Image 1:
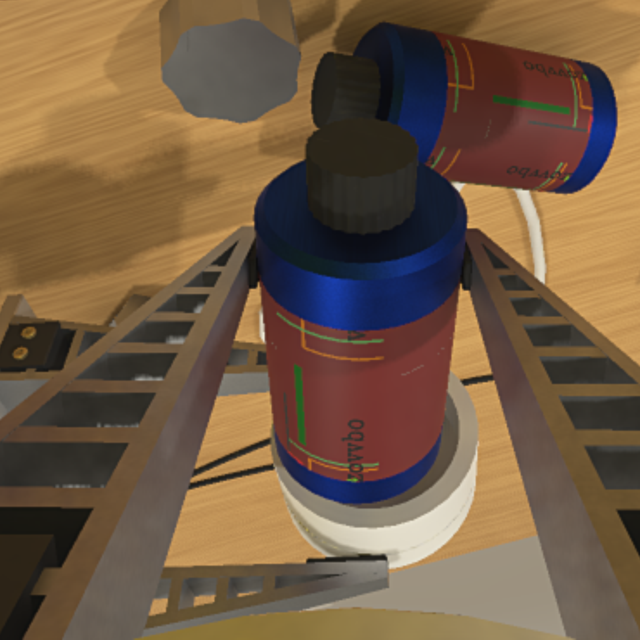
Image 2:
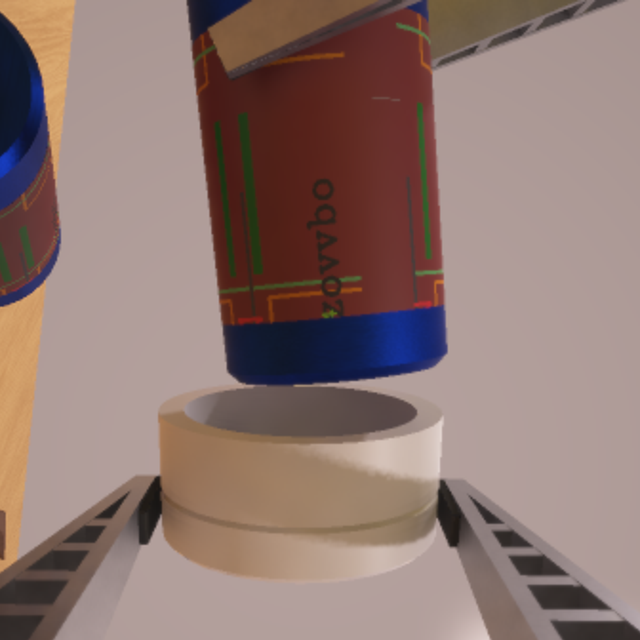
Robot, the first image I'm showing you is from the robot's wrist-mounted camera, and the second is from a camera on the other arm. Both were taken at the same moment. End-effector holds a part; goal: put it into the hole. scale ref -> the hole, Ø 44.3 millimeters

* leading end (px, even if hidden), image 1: (358, 434)
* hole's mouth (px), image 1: (373, 426)
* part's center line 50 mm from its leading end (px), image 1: (360, 282)
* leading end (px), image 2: (337, 371)
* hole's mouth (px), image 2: (301, 407)
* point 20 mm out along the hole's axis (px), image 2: (302, 301)
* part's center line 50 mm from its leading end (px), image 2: (313, 83)
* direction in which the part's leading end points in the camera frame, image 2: [0.09, 0.98, 0.20]
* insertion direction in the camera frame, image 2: [-0.02, 0.96, 0.28]
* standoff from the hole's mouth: 8 mm
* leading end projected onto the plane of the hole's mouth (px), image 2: (336, 412)
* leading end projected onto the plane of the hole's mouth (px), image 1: (360, 450)
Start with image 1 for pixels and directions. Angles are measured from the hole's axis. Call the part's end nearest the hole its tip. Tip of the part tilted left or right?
Left
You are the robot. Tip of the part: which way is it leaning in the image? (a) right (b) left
b
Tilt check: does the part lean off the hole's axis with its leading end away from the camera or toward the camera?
toward
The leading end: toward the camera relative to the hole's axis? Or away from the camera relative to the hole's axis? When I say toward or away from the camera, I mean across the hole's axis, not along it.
toward
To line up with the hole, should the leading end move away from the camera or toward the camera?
away
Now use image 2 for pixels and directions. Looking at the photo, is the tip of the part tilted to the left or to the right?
To the right.
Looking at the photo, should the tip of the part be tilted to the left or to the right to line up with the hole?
To the left.
